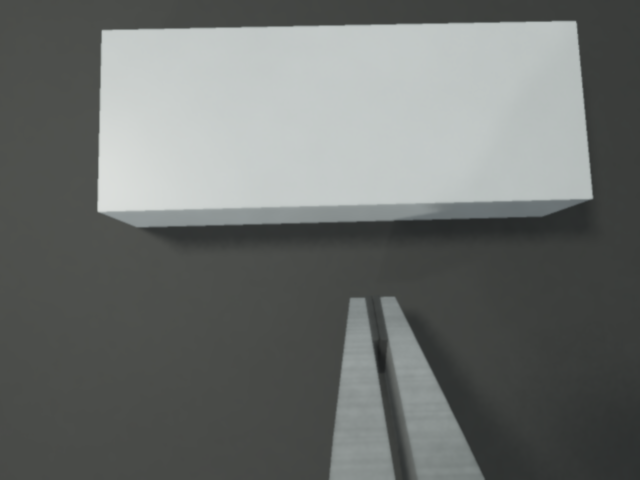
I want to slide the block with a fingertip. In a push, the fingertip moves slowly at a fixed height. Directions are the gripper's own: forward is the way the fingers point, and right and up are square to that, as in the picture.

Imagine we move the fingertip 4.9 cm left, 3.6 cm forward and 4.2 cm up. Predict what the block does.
It slides, and turns clockwise by about 20° (seen from above).

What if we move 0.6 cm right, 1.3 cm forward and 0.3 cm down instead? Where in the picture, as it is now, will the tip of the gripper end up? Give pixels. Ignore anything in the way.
[383, 292]
